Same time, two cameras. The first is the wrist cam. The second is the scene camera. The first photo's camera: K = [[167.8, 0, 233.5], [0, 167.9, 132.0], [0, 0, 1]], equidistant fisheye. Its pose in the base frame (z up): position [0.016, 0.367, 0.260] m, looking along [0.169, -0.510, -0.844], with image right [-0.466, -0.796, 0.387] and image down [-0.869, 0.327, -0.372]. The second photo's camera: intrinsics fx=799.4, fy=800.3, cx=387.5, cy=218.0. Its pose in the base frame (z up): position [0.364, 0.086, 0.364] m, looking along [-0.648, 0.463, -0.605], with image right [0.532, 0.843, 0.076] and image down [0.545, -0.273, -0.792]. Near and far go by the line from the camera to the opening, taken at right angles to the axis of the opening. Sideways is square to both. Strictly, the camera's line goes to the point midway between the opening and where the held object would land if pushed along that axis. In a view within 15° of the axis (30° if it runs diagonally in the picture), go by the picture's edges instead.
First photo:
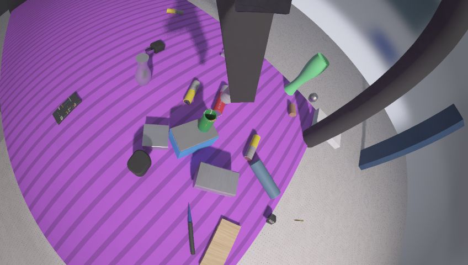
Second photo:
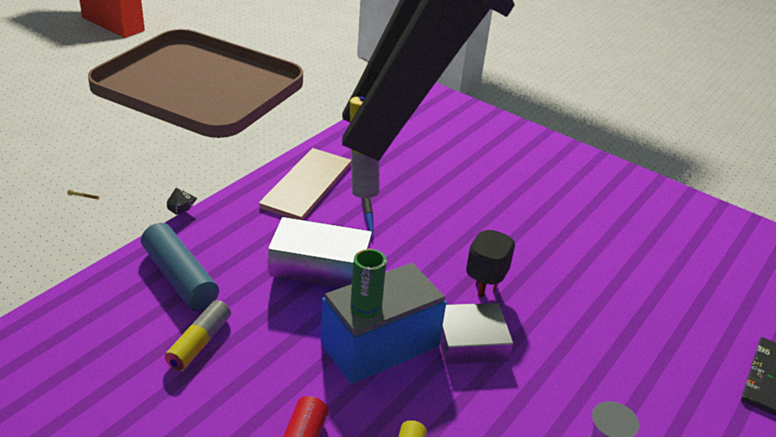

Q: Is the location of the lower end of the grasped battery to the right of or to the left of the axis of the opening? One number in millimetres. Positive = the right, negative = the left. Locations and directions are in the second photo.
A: -5.1

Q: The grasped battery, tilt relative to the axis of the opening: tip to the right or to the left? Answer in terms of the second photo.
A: right

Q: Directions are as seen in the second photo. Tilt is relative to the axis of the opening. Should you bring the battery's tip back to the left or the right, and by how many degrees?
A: The left, 4.6°

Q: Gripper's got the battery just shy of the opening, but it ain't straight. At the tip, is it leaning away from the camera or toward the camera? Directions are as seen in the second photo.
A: Toward

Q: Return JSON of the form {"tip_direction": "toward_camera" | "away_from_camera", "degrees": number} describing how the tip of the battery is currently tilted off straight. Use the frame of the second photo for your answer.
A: {"tip_direction": "toward_camera", "degrees": 11.0}

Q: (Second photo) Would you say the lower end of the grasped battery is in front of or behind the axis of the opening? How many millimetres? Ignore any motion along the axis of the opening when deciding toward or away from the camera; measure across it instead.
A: 0.6 mm behind
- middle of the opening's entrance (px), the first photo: (210, 114)
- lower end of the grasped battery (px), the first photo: (226, 97)
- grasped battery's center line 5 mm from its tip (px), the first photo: (228, 96)
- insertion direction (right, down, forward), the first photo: [-0.39, 0.37, 0.84]
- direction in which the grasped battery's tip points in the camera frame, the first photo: [-0.44, 0.18, 0.88]
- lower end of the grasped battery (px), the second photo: (365, 192)
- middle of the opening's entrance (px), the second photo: (370, 258)
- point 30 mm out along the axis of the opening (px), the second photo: (373, 215)
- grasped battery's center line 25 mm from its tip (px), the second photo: (365, 147)
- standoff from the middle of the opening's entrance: 43.8 mm
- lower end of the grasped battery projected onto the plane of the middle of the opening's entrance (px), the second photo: (361, 257)
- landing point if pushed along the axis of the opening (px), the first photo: (214, 116)

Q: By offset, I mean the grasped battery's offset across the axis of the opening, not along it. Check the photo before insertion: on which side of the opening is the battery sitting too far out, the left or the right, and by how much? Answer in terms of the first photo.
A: The right, 4.9 mm

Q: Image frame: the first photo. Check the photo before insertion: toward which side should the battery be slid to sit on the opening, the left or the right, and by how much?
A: The left, 4.9 mm
